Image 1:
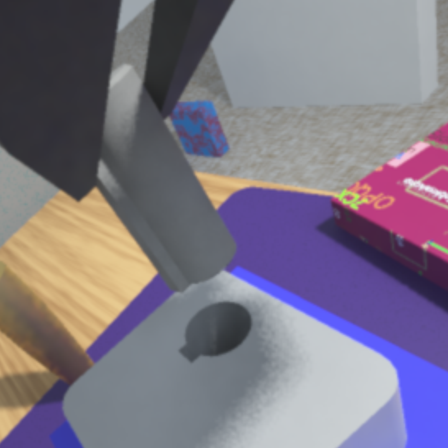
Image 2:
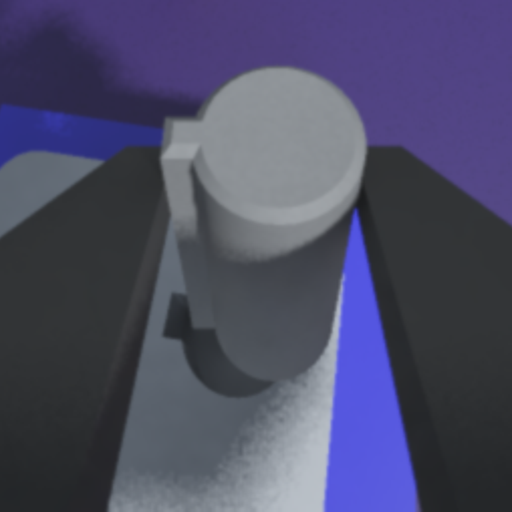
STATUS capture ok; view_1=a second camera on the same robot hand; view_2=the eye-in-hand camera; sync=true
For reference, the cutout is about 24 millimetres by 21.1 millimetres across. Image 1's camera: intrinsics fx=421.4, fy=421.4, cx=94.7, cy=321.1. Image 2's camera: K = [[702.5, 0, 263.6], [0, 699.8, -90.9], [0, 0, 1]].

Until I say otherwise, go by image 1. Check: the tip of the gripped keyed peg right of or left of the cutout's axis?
right
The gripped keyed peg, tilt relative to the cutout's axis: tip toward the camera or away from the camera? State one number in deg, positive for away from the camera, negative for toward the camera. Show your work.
Tip at x=206, y=263
30 mm back along its center line: x=148, y=173
If it were straight, that would be at x=160, y=176
The difference has a component of 10.1 px away from the camera
At about 1.91 px/mm, that's 10.1 / 1.91 = 5.3 mm
Its back end leans asin(5.3 / 30) = 10° that way, so its tip points toward the camera
=> -10
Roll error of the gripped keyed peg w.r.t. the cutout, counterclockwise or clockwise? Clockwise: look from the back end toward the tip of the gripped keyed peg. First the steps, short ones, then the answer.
Across its tip, its midline runs from x=184, y=287 to x=228, y=239
Matched to the cutout, that would run from x=180, y=286 to x=232, y=240
So it's rolled about 10° counterclockwise
=> counterclockwise
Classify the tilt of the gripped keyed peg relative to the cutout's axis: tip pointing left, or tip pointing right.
right
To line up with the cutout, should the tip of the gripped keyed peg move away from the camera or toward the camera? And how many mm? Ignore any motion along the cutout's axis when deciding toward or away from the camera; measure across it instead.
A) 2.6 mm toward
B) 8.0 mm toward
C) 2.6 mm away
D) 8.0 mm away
A
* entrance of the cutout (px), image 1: x=217, y=327
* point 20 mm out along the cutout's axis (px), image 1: x=192, y=285
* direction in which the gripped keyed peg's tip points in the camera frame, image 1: [0.59, 0.67, 0.45]
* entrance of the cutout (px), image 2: x=239, y=327
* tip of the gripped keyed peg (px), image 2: x=273, y=313
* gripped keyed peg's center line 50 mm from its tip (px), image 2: x=278, y=144
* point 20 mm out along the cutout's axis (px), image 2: x=231, y=310
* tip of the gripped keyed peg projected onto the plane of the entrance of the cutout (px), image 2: x=276, y=332
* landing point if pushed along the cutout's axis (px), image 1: x=232, y=313
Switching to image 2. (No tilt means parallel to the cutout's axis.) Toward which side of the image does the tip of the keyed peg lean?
Left
